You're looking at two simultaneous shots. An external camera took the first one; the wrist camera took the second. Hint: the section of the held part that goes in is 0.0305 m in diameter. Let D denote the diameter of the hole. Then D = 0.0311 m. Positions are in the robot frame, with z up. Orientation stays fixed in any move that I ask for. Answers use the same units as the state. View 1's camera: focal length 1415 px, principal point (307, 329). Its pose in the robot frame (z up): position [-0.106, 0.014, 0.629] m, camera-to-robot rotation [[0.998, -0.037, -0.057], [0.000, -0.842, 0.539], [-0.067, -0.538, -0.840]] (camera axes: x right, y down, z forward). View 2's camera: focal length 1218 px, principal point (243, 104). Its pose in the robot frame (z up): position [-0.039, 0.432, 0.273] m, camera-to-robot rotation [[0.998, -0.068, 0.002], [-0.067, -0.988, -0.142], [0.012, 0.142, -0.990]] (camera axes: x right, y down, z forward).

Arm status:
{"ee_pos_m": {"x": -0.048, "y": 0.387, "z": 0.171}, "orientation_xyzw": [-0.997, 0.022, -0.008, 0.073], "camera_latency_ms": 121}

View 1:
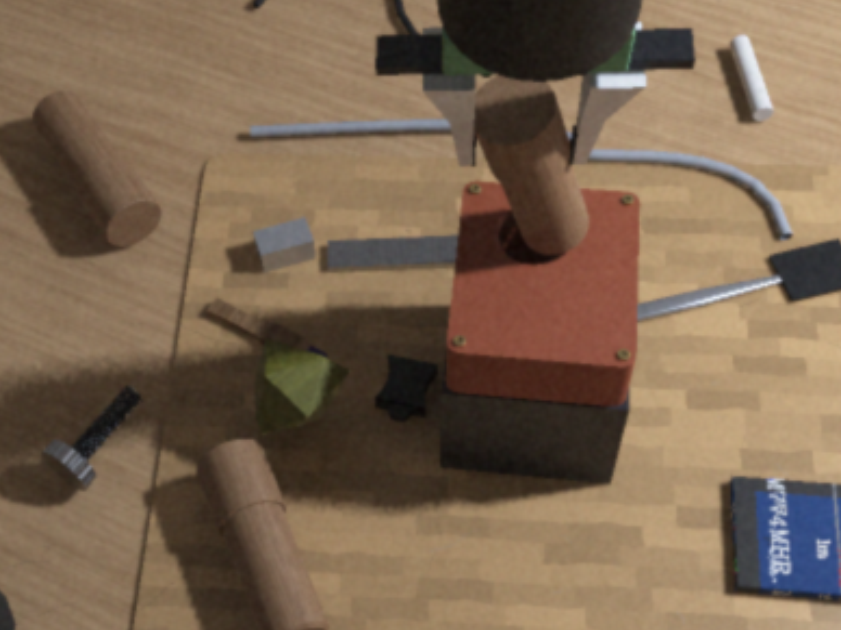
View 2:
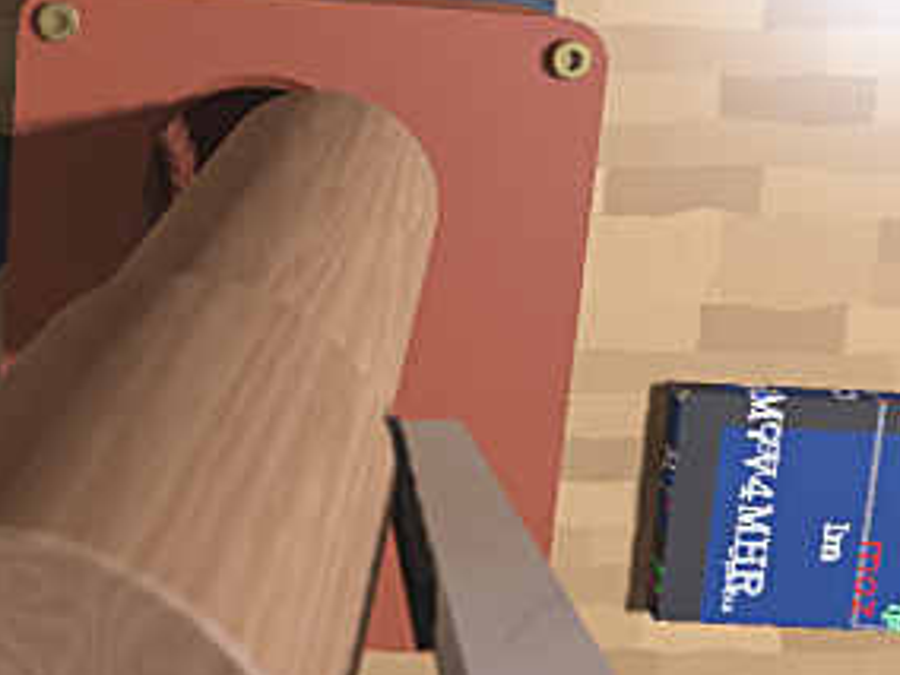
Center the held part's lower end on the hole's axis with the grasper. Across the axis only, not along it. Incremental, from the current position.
{"x": -0.010, "y": -0.001, "z": 0.000}
